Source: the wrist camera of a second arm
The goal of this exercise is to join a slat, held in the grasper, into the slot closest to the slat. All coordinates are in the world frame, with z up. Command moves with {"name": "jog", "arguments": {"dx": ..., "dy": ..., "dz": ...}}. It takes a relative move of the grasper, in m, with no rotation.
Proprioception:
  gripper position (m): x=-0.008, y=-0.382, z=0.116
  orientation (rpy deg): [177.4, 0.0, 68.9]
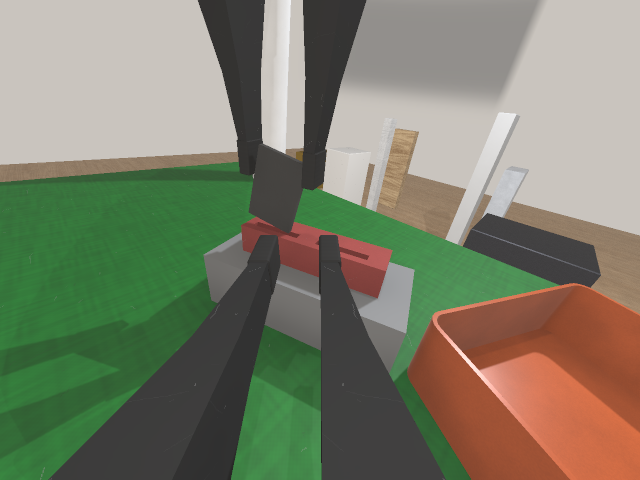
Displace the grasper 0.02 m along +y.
{"name": "jog", "arguments": {"dx": 0.000, "dy": 0.020, "dz": 0.000}}
